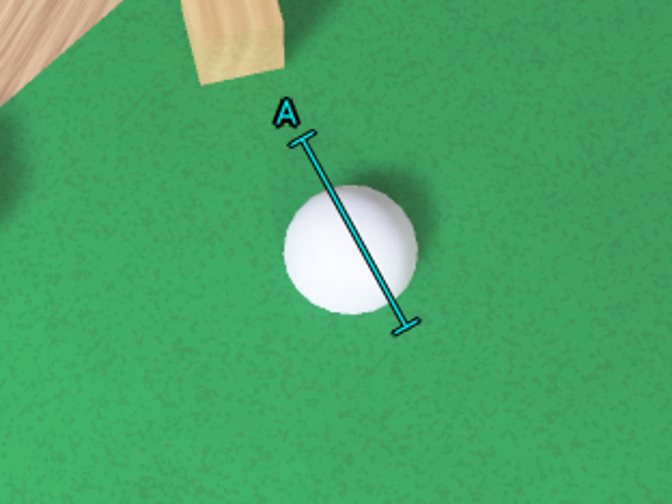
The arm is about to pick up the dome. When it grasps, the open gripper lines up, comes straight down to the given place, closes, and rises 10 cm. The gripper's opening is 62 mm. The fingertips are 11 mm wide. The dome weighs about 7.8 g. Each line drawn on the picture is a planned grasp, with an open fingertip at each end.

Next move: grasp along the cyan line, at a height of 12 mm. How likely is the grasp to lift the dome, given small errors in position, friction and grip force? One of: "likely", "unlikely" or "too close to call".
unlikely
